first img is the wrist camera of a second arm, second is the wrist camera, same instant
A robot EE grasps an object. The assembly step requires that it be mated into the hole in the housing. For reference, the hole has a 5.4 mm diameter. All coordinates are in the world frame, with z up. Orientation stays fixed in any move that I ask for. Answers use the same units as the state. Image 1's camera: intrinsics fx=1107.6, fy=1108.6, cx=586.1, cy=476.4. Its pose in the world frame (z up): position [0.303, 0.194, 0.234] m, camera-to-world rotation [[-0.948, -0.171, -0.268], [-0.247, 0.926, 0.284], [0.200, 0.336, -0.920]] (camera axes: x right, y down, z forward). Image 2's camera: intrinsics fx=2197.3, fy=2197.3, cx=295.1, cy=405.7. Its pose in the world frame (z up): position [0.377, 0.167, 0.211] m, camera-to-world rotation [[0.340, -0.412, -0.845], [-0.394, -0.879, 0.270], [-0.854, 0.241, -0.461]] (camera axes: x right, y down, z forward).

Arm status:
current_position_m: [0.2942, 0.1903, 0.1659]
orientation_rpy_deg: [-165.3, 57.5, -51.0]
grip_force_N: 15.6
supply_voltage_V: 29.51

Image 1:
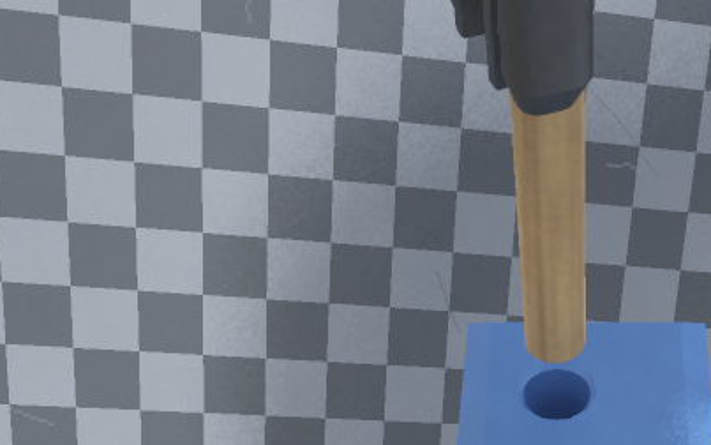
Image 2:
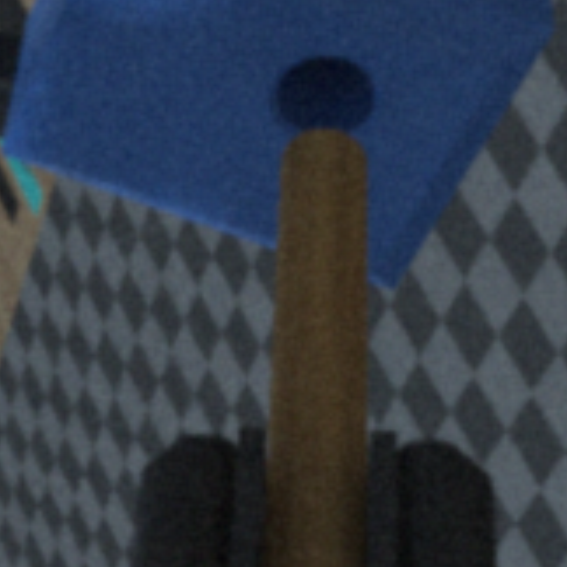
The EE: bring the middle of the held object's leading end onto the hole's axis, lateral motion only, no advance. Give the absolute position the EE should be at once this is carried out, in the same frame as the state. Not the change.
[0.2942, 0.1903, 0.1659]

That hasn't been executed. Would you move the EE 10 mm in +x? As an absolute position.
[0.3042, 0.1903, 0.1659]

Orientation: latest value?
[-165.3, 57.5, -51.0]
